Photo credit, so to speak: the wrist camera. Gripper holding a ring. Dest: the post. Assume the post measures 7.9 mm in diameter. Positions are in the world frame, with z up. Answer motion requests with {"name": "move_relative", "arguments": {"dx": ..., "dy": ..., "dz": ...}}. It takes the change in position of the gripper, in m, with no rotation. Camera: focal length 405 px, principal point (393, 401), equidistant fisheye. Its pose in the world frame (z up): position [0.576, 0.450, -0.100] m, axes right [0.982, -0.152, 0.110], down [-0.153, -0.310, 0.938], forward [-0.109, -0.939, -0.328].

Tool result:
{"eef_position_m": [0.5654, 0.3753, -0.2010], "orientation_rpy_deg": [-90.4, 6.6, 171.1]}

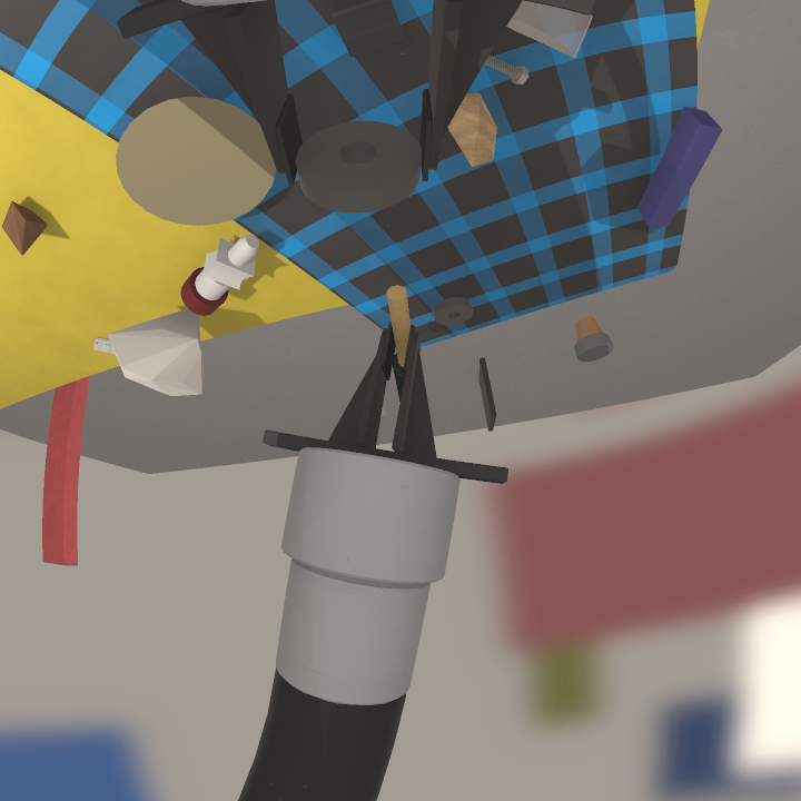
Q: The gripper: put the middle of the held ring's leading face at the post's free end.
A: {"name": "move_relative", "arguments": {"dx": 0.0020, "dy": -0.0532, "dz": 0.0106}}
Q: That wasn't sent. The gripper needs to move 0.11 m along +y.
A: {"name": "move_relative", "arguments": {"dx": 0.0000, "dy": 0.1100, "dz": 0.0000}}
